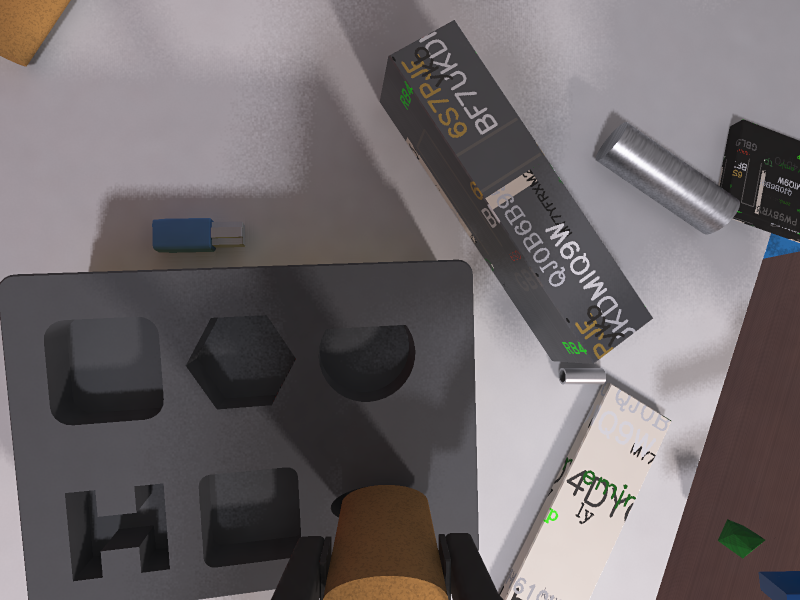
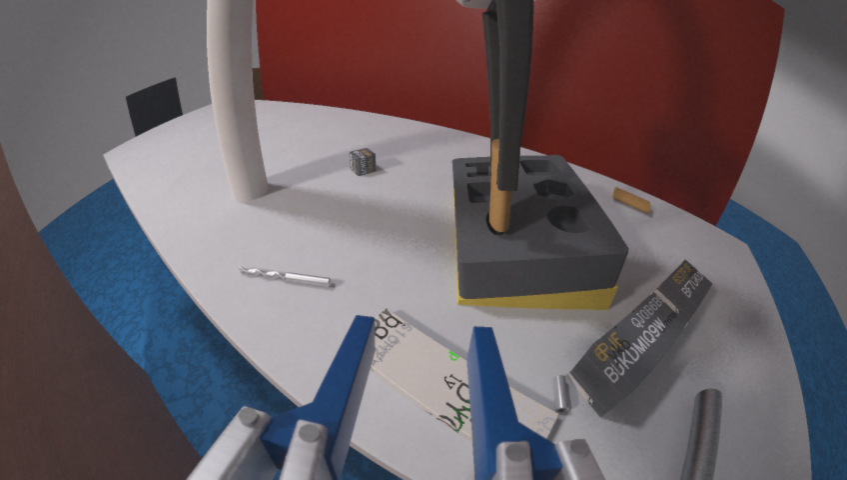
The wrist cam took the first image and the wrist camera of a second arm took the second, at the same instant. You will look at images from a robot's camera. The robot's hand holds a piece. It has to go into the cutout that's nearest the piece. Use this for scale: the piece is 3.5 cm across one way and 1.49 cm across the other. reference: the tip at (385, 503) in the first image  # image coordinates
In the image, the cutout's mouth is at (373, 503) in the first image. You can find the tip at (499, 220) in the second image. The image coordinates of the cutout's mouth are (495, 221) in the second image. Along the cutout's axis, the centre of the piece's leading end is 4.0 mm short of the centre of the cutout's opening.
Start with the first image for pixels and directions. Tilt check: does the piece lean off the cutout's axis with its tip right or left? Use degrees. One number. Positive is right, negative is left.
6

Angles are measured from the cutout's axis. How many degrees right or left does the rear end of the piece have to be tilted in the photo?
6° right.

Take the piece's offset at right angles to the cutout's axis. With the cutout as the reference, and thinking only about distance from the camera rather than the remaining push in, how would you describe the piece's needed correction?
Further from the camera

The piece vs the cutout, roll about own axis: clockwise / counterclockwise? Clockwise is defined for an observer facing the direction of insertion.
Clockwise

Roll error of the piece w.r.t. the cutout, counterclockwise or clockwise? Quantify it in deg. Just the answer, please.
Clockwise, 2°

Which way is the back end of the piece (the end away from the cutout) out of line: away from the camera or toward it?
Toward it

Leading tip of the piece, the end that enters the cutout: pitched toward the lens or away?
Away
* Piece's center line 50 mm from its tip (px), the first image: (385, 581)
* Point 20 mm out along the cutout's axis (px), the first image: (378, 530)
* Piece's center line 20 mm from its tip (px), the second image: (500, 196)
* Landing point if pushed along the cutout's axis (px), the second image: (498, 225)
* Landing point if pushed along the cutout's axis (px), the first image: (383, 498)

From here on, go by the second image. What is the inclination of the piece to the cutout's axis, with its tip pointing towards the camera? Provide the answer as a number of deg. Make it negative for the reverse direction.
7

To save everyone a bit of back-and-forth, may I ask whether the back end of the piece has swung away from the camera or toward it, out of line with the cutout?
Away
